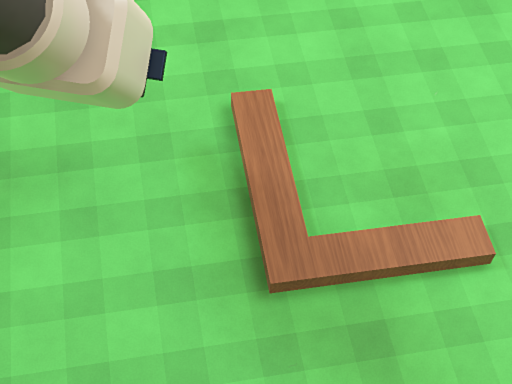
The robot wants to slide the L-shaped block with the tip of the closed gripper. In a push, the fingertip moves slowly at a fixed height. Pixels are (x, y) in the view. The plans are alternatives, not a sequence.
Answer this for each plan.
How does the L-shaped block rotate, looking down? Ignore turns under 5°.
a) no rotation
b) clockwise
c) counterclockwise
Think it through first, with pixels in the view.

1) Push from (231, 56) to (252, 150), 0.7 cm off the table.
Center of mass: (323, 210)
Looking along the push, its line passes 3.8 cm right of the center of mass.
Pushing on the right turns it counterclockwise.
Answer: c

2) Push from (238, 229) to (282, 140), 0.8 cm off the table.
Center of mass: (323, 210)
Looking along the push, its line passes 4.6 cm left of the center of mass.
Pushing on the left turns it clockwise.
Answer: b
